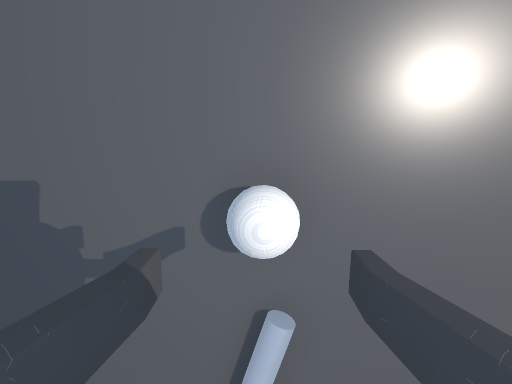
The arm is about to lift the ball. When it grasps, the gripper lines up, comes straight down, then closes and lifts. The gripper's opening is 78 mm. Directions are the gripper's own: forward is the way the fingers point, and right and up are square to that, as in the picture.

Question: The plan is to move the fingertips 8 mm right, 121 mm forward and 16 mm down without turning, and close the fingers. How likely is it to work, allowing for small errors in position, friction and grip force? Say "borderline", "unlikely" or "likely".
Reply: borderline

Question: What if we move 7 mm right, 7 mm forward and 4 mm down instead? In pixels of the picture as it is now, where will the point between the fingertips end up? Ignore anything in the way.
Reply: (272, 273)

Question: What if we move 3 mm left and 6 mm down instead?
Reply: (248, 284)

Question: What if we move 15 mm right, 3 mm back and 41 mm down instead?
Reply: (288, 362)

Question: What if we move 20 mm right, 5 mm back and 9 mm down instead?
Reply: (305, 297)
